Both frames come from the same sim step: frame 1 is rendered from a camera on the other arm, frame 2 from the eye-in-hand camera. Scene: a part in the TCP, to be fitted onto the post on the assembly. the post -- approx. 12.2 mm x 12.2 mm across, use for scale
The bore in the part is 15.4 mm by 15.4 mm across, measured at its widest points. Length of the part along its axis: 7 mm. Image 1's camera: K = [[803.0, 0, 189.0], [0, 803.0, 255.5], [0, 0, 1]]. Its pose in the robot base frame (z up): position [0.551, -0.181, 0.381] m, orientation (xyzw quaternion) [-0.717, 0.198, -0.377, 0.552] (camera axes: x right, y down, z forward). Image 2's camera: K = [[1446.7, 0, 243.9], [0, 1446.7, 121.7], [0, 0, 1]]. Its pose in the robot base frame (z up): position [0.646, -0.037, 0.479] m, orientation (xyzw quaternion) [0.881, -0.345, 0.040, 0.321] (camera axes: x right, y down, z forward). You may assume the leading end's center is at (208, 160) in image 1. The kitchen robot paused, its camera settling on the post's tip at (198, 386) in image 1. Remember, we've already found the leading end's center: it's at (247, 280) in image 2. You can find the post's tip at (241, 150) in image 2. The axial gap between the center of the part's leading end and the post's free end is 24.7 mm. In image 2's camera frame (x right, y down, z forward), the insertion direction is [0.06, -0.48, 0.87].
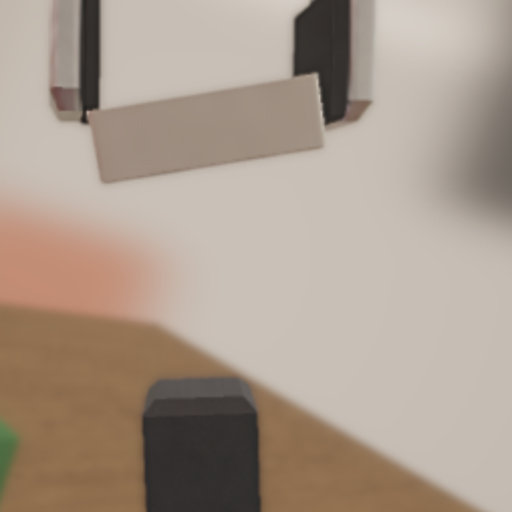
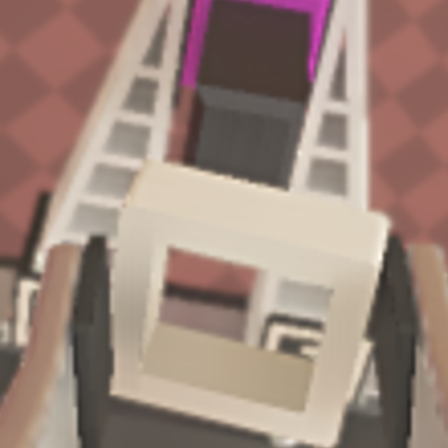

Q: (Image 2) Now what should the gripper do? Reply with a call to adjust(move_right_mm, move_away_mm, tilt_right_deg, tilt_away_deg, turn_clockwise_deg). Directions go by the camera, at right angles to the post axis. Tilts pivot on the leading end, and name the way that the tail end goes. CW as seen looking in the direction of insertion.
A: adjust(-2.0, 0.9, 8, -5, 1)

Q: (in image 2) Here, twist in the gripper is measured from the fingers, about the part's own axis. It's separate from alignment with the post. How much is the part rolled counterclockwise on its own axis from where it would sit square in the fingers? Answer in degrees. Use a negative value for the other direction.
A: -8
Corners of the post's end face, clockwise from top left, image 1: (158, 378), (238, 375), (243, 395), (155, 398)
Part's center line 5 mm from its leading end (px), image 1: (201, 114)
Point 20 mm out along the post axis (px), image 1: (192, 204)
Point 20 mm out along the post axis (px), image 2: (228, 256)
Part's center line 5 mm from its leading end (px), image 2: (236, 315)
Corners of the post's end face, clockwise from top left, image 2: (205, 104), (292, 120), (275, 194), (191, 178)
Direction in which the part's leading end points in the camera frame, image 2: [0.20, -0.54, 0.82]
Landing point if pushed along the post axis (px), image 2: (260, 145)
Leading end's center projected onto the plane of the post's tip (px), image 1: (215, 383)
